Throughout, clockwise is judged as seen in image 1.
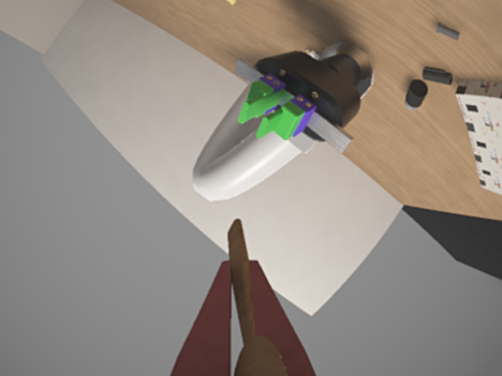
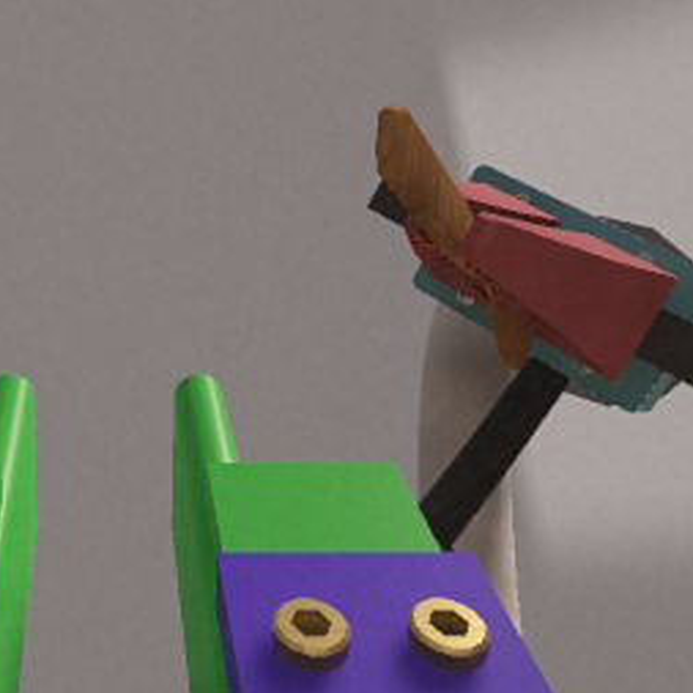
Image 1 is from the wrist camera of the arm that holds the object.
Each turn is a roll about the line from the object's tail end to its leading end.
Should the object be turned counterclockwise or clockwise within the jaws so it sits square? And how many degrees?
28° counterclockwise
